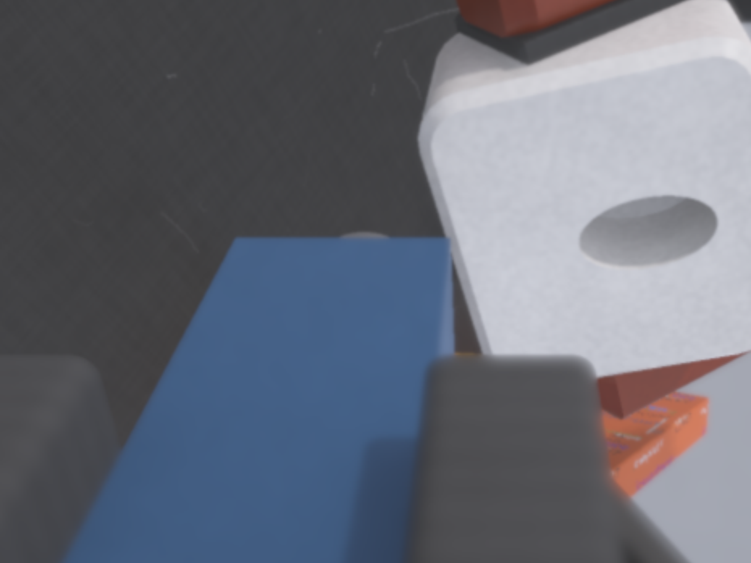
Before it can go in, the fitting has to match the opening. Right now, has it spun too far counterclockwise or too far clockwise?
clockwise
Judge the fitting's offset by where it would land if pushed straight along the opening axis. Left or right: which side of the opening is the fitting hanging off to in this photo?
left
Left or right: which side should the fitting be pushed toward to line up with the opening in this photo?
right
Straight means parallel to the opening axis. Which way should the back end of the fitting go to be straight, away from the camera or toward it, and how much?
Away from the camera, 4 degrees.
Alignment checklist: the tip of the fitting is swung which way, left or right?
left
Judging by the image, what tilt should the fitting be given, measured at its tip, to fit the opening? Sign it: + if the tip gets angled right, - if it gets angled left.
2°
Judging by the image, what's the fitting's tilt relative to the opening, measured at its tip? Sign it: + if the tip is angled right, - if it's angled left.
-2°
